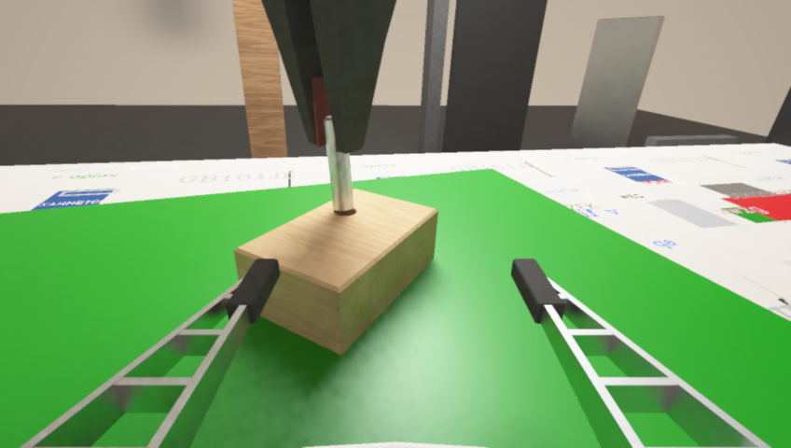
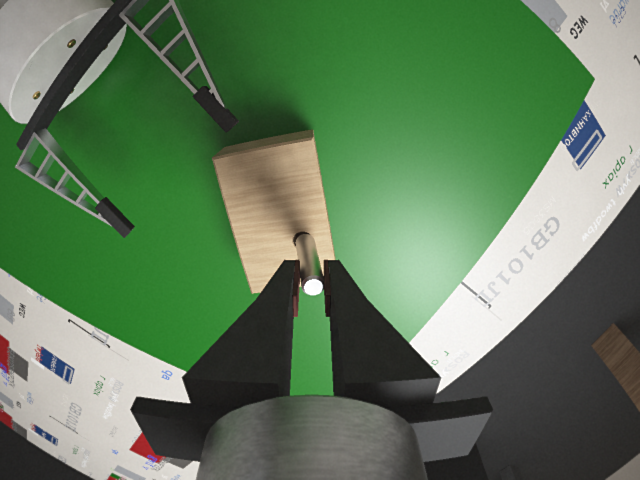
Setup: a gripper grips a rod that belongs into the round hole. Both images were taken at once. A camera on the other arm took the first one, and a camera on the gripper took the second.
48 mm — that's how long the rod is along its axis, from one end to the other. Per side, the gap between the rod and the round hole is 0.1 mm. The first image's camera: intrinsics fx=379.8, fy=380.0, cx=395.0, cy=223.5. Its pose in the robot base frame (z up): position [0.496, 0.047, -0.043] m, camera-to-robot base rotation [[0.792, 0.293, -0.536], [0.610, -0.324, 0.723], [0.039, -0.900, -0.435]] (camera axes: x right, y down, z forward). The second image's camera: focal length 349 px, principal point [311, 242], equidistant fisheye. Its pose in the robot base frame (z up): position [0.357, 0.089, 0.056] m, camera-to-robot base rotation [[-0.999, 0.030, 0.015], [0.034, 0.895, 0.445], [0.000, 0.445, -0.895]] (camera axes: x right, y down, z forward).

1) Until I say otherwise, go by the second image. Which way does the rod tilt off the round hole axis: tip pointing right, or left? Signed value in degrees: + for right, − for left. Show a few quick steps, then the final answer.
Tip at [305, 241]
30 mm back along its center line: [310, 267]
If it were straight, that would be at [304, 267]
The difference has a component of 5.8 px right
At about 1.99 px/mm, that's 5.8 / 1.99 = 2.9 mm
Its tail end leans asin(2.9 / 30) = 6° that way, so its tip points left
=> -6
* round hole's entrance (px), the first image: [345, 211]
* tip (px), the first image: [343, 209]
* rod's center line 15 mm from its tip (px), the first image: [341, 182]
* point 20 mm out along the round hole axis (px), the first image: [344, 175]
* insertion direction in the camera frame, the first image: [-0.04, 0.90, 0.44]
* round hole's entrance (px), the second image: [302, 241]
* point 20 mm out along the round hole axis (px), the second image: [301, 257]
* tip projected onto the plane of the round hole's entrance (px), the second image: [305, 241]
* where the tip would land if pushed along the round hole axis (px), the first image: [343, 210]
